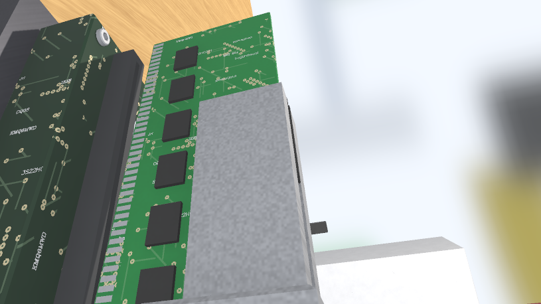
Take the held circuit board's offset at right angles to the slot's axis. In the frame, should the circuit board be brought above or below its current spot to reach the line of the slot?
Below
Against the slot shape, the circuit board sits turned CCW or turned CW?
CW
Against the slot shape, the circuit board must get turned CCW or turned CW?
CCW
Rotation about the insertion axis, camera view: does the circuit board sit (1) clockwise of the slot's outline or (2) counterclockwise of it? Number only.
1
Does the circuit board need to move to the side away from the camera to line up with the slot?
No
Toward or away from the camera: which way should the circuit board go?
Toward the camera
